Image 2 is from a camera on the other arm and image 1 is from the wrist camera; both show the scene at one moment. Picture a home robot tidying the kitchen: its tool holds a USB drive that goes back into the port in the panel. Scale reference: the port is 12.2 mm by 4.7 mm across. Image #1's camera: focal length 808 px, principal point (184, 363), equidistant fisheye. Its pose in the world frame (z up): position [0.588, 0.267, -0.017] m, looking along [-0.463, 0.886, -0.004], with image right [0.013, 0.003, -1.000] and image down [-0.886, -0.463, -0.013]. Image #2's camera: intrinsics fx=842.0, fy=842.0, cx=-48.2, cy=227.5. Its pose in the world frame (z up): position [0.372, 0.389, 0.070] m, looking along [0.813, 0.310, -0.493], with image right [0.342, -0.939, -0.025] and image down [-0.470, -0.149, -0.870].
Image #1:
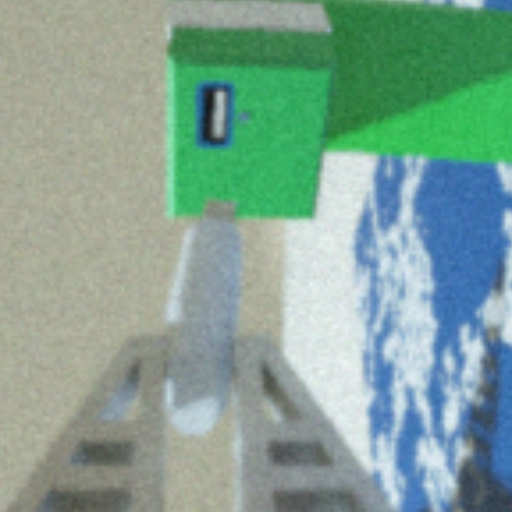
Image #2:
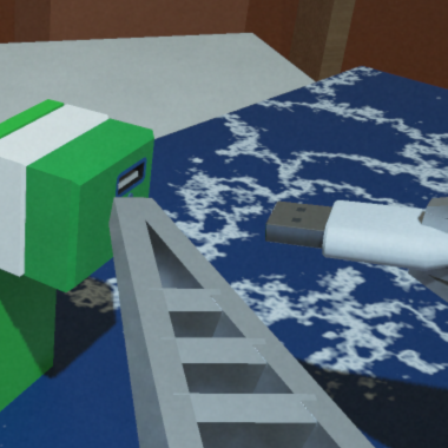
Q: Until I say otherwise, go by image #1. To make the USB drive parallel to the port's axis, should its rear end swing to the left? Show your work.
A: Tip at (219, 236)
30 mm back along its center line: (199, 356)
If it were straight, that would be at (225, 391)
The difference has a component of 24.2 px to the left
At about 8.4 px/mm, that's 24.2 / 8.4 = 2.9 mm
Its rear end leans asin(2.9 / 30) = 6° that way, so its tip points to the right
Answer: no
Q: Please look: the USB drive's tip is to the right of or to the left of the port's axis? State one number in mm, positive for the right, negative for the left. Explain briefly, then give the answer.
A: Tip at (219, 236), port at (214, 115)
Gap along the axis ≈ 35.3 mm
Pushed straight in, it lands at (214, 115)
Its miss has a component of 0.0 px to the left
Scale that way ≈ 5.52 px/mm
Offset = 0.0 / 5.52 = 0.0 mm
Answer: 0.0
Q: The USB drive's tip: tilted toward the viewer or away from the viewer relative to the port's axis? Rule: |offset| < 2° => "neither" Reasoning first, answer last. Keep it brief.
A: If it were straight, the USB drive would be seen about 39° from end-on
It's seen about 28° from end-on
Its rear end leans 39 - 28 = 11° toward the viewer, so its tip points away from the viewer
Answer: away
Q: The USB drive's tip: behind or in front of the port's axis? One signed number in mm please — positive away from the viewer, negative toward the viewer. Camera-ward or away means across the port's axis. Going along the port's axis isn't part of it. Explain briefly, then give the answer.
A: Image #1: tip at (219, 236), port at (214, 115)
Image #2: tip at (271, 220), port at (131, 178)
Let g be the gap along the axis, d the offset away from image #1's camera, and s the offset to the right in image #1
s ≈ 0.0 mm
In image #1 it looks 17.8 mm out along the axis: 0.51 g + 0.86 d = 17.8
In image #2 it looks 32.0 mm out along the axis: 0.91 g - 0.35 d + 0.23 s = 32.0
Solving: g = 35.1 mm, d = -0.1 mm
Answer: -0.1
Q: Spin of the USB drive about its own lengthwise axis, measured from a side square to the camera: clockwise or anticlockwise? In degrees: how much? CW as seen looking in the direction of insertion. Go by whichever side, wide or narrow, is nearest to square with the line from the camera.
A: 6° anticlockwise
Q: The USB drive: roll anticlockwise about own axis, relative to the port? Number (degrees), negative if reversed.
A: +1
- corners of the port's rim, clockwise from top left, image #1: (202, 86), (229, 87), (226, 144), (201, 143)
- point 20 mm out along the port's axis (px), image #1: (217, 177)
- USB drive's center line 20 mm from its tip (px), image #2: (370, 232)
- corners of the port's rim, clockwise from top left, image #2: (119, 178), (144, 161), (142, 178), (117, 195)
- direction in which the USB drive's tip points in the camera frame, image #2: [-0.86, -0.13, 0.50]
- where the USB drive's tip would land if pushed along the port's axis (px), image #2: (131, 178)
